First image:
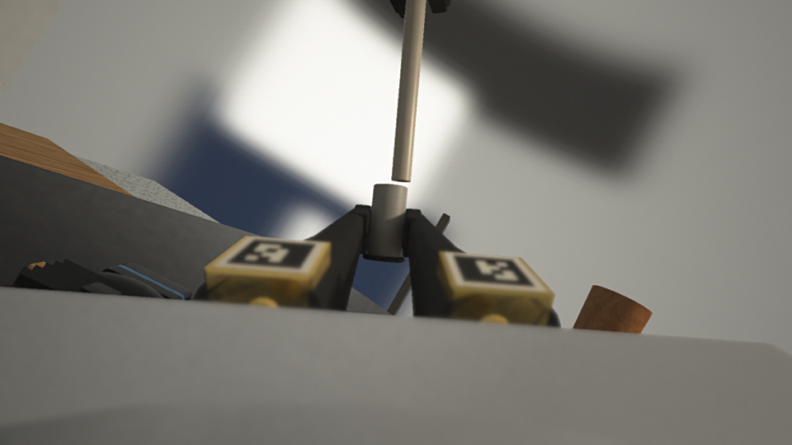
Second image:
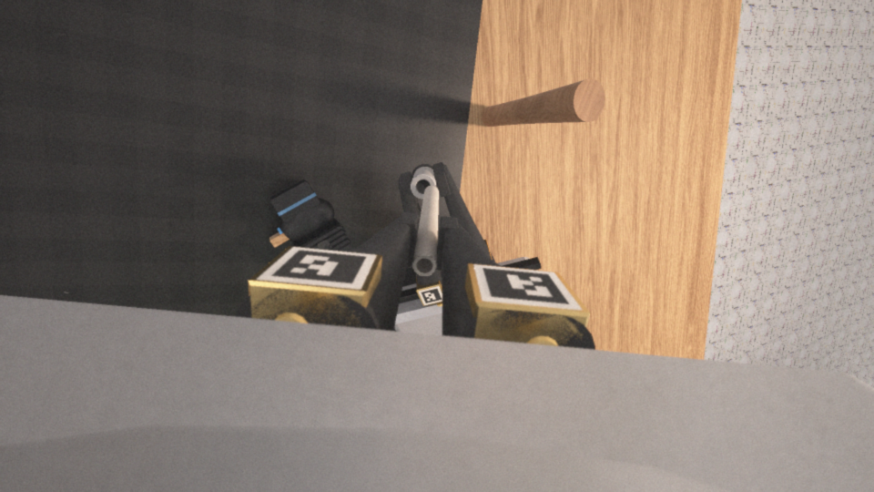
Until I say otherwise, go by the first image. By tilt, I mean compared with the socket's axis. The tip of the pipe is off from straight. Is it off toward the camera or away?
away
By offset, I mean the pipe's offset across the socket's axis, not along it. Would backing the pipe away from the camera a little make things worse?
No
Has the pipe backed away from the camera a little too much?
No
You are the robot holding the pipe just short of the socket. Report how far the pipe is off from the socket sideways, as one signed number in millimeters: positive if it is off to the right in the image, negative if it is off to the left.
+3.9 mm
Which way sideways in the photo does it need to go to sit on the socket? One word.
left
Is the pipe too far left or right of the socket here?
right
